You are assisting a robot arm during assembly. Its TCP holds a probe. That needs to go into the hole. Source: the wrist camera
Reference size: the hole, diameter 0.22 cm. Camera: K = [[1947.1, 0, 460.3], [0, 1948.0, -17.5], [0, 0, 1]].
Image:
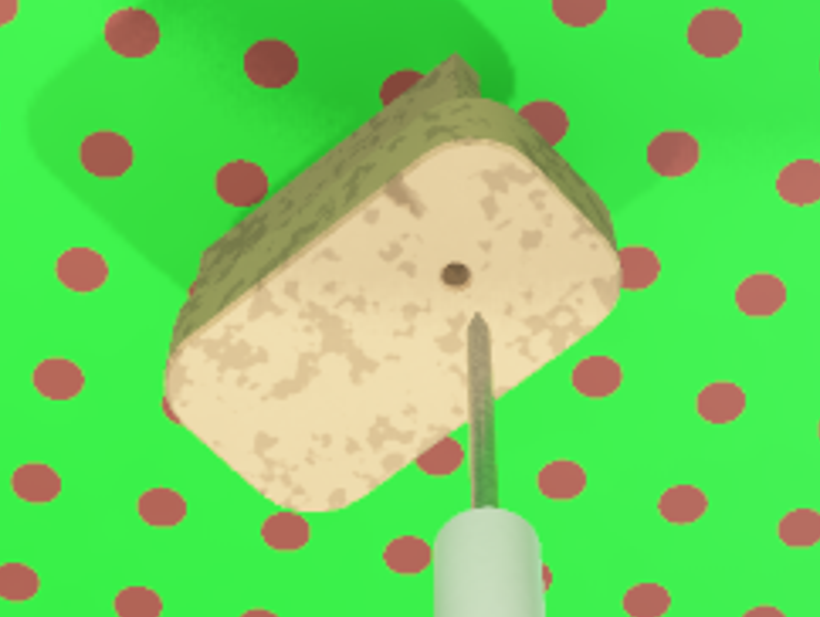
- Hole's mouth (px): [455, 277]
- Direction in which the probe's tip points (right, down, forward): [-0.01, -0.38, 0.93]
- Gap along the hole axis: 6.3 mm
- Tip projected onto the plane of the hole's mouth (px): [475, 268]
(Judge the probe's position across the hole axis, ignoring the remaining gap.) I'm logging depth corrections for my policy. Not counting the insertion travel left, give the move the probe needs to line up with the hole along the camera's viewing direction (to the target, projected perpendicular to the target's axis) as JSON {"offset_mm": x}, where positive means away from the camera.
{"offset_mm": 0.7}
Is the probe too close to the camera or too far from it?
Too close
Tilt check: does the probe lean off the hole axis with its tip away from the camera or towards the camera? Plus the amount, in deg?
Away, 1°
